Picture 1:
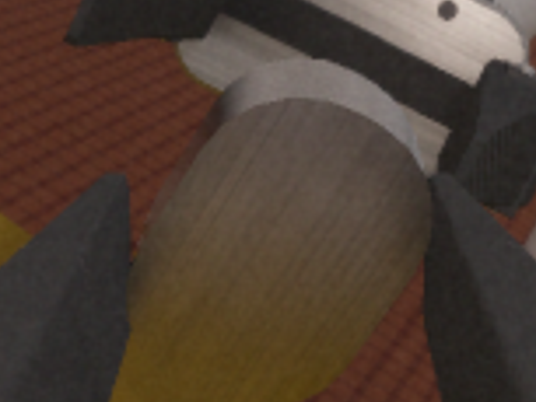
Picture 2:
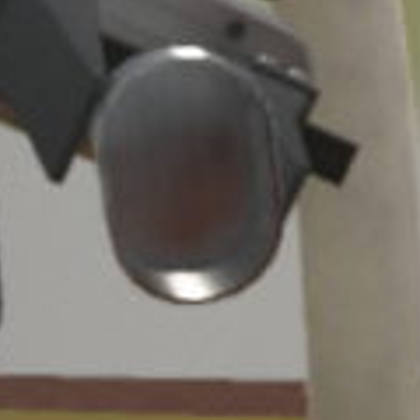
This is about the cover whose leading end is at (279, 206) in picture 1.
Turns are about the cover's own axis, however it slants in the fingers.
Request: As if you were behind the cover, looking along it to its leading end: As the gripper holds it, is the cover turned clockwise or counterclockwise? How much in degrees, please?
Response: clockwise, 32 degrees
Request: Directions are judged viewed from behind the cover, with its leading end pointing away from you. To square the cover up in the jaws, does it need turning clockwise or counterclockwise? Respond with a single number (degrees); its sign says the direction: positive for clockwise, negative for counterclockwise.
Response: -32
